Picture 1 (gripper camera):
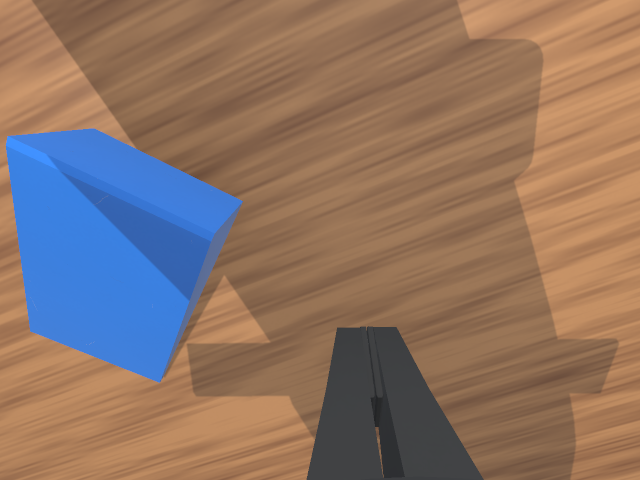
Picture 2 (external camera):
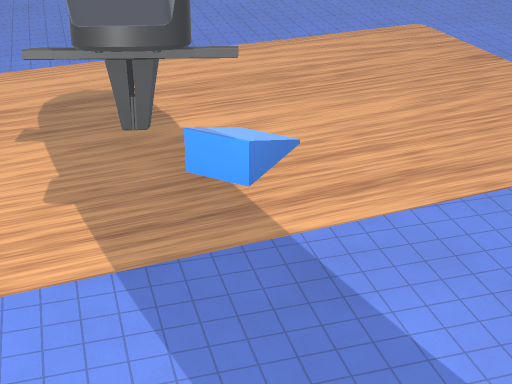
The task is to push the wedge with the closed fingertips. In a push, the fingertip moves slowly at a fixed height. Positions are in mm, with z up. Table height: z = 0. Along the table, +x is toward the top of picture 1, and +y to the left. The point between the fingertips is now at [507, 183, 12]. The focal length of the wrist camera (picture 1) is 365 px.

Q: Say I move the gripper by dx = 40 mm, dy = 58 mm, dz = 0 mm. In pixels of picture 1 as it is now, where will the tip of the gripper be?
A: [135, 200]

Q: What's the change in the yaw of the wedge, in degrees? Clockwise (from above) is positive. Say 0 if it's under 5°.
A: -37
